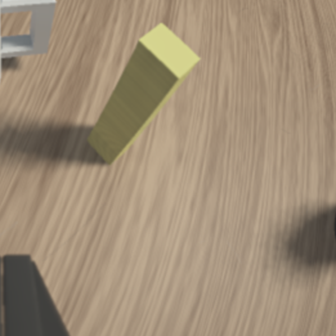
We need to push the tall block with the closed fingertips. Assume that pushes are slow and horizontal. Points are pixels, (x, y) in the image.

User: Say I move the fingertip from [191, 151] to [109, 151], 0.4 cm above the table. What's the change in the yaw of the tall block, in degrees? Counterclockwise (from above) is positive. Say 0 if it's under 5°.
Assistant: -36
